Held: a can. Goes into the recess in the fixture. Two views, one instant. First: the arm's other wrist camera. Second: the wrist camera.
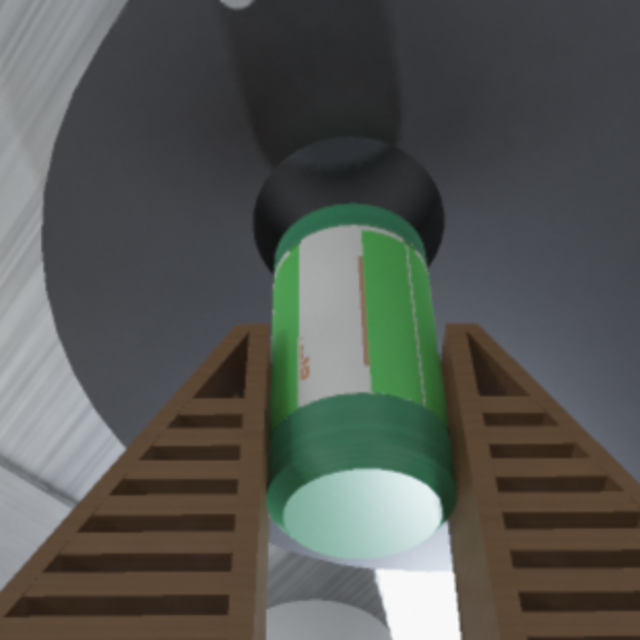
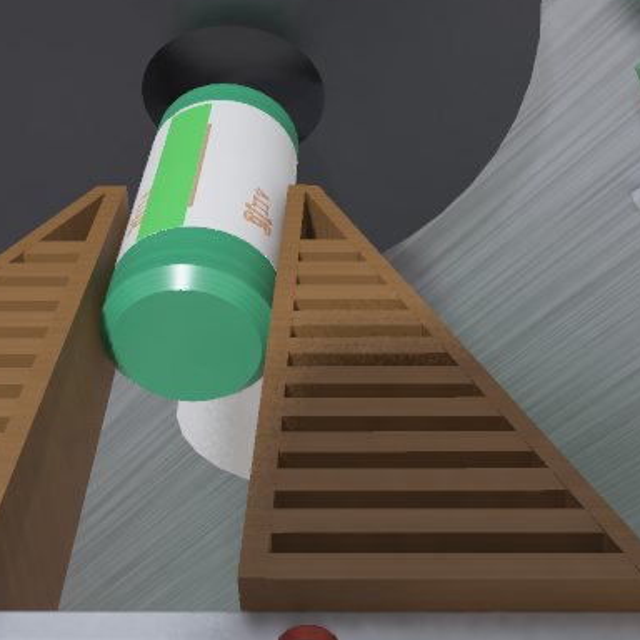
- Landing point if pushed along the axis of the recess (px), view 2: (234, 98)
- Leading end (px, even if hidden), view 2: (229, 137)
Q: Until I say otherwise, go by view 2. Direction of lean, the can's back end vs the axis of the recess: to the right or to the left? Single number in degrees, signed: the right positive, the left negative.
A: -2
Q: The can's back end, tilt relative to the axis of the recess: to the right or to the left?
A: Left
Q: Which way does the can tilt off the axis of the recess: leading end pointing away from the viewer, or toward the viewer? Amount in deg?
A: 11° away
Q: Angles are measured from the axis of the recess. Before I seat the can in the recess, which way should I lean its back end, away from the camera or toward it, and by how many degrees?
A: Away from the camera, by 11 degrees.
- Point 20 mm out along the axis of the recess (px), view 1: (352, 295)
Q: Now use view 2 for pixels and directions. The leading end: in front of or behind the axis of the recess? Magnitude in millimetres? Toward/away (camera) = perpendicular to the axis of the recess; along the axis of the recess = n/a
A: 0.2 mm behind
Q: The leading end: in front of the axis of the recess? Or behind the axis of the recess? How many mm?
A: 0.2 mm behind
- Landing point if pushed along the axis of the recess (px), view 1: (348, 224)
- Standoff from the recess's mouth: 9.1 mm
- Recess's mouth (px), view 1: (348, 226)
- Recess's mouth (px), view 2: (233, 97)
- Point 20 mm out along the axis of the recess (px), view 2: (222, 188)
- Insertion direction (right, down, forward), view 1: [-0.01, -0.54, 0.84]
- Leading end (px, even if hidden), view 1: (349, 253)
